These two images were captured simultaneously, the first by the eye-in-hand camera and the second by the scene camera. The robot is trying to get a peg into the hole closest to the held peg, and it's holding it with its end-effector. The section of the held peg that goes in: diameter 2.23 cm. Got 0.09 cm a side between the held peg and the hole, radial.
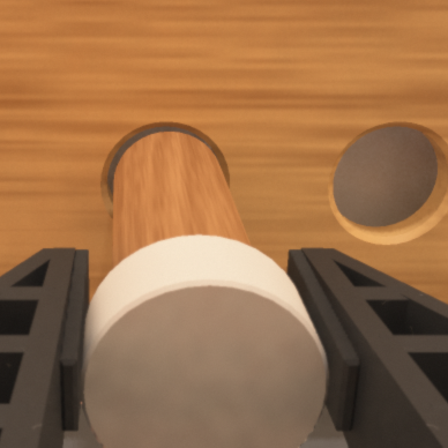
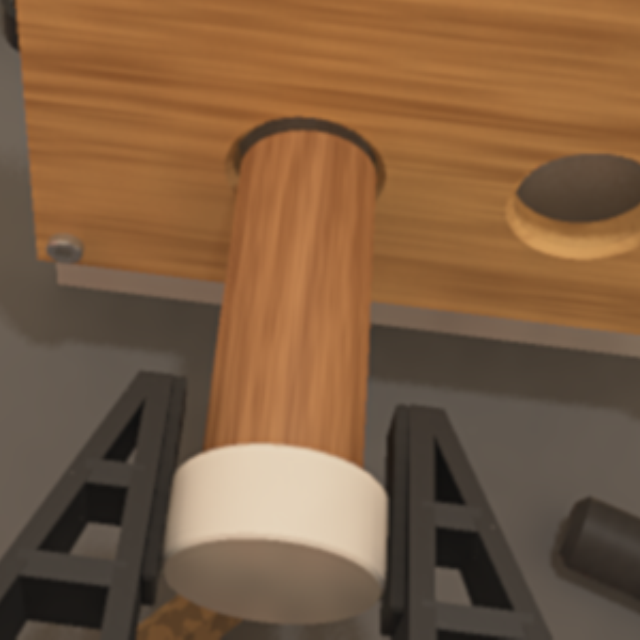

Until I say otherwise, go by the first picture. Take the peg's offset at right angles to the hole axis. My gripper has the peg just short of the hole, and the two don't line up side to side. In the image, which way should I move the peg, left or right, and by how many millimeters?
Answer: Left, 0.6 mm

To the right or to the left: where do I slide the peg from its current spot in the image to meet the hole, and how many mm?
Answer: To the left, 0.6 mm

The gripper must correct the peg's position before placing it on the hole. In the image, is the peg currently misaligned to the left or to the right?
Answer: To the right

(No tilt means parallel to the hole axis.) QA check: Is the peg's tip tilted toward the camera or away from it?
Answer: The tip is tilted 3° toward the camera.

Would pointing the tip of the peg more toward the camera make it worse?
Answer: Yes

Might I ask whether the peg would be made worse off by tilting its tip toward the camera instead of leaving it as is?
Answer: Yes
